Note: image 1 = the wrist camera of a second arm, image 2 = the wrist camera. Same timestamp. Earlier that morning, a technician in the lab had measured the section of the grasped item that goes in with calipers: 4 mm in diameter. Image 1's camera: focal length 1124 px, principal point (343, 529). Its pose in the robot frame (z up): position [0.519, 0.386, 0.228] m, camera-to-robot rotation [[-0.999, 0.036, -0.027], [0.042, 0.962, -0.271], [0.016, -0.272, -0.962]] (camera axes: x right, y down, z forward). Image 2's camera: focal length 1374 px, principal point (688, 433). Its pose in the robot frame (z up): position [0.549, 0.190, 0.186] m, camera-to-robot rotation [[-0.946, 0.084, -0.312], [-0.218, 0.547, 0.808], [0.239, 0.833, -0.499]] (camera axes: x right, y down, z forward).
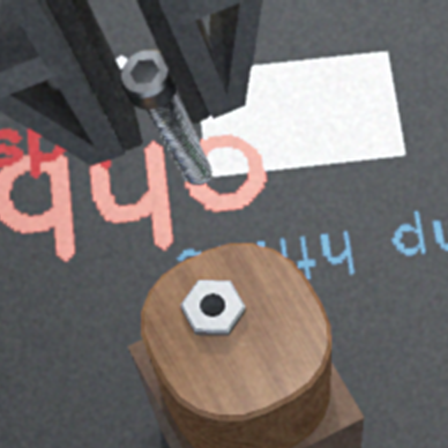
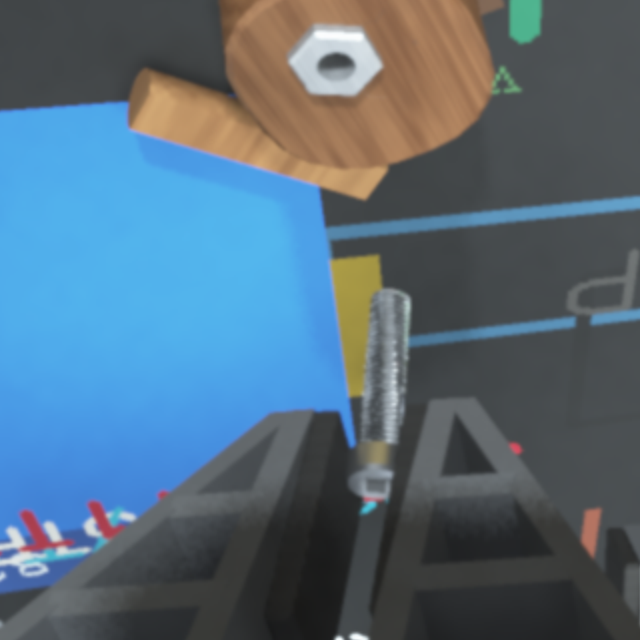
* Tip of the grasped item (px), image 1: (199, 173)
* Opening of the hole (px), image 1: (212, 305)
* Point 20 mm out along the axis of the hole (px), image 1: (199, 240)
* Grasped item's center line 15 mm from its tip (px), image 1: (162, 105)
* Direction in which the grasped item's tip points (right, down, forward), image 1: [0.17, 0.24, 0.96]
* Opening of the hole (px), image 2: (336, 67)
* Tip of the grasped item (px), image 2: (390, 299)
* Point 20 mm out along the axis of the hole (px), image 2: (357, 199)
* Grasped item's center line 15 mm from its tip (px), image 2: (381, 426)
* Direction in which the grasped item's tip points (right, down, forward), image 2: [-0.06, -0.85, 0.53]
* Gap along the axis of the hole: 34.6 mm
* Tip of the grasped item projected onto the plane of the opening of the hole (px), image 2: (350, 58)
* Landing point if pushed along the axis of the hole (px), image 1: (222, 297)
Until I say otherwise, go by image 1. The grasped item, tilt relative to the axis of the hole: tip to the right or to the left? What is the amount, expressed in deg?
11 degrees right
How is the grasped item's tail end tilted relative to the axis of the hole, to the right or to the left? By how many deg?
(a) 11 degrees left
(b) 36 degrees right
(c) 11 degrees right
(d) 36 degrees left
a
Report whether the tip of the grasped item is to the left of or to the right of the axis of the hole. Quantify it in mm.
1.7 mm right
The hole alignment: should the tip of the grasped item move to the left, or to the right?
Left
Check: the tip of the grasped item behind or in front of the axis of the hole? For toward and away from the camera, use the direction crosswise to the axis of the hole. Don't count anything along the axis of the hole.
Behind
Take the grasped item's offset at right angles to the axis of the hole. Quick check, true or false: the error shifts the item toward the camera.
False
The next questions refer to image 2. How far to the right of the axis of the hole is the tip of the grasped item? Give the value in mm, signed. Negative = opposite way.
1.7
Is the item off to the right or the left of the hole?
It's off to the right.
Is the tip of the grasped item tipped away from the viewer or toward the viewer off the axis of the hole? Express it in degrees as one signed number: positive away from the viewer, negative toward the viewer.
0
